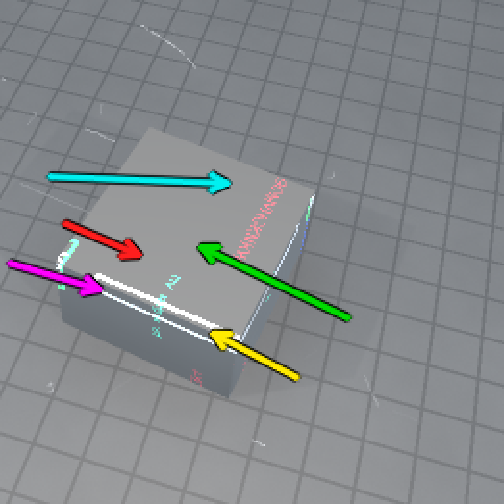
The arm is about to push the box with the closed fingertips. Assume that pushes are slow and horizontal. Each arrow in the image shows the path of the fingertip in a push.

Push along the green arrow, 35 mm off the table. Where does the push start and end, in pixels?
From (347, 317) to (201, 247)

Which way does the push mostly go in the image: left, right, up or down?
left

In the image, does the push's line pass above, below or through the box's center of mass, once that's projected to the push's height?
Through it

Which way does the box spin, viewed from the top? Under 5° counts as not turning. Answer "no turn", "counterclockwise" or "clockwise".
no turn
